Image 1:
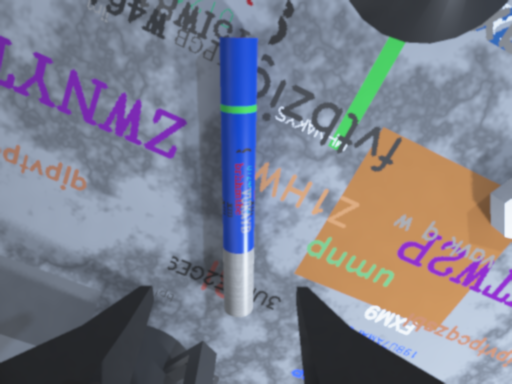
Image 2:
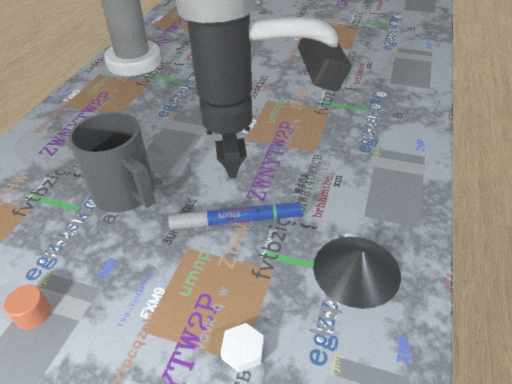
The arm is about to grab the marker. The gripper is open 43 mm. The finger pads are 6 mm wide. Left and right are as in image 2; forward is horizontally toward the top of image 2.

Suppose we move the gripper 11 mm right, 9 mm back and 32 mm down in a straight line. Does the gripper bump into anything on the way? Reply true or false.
false
